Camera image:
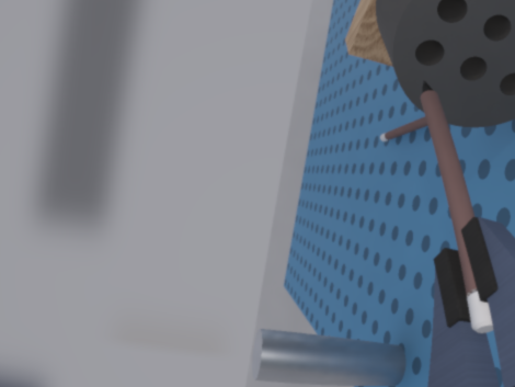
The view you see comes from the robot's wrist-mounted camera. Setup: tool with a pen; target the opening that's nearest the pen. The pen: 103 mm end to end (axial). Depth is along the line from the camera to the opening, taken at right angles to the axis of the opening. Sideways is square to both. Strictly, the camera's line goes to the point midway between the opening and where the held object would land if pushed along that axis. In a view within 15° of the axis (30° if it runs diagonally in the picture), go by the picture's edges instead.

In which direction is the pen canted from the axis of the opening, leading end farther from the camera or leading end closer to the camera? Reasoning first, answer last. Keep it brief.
Leading end at [424, 81]
50 mm back along its center line: [451, 172]
If it were straight, that would be at [458, 167]
The difference has a component of 2.8 px farther from the camera
At about 2.13 px/mm, that's 2.8 / 2.13 = 1.3 mm
Its rear end leans asin(1.3 / 50) = 1° that way, so its leading end points closer to the camera
Answer: closer
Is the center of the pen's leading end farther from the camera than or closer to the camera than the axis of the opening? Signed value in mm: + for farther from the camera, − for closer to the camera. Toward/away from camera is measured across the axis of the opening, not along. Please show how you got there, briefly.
Leading end at [424, 81], opening at [429, 53]
Gap along the axis ≈ 15.6 mm
Pushed straight in, it lands at [415, 61]
Its miss has a component of 2.0 px farther from the camera
Scale that way ≈ 1.99 px/mm
Offset = 2.0 / 1.99 = 1.0 mm
Answer: 1.0
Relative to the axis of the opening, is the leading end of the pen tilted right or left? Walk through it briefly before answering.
Leading end at [424, 81]
50 mm back along its center line: [451, 172]
If it were straight, that would be at [458, 167]
The difference has a component of 8.5 px left
At about 3.05 px/mm, that's 8.5 / 3.05 = 2.8 mm
Its rear end leans asin(2.8 / 50) = 3° that way, so its leading end points right
Answer: right
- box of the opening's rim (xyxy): [415, 39, 444, 65]
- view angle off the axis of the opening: 33°
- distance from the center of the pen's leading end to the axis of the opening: 7.3 mm
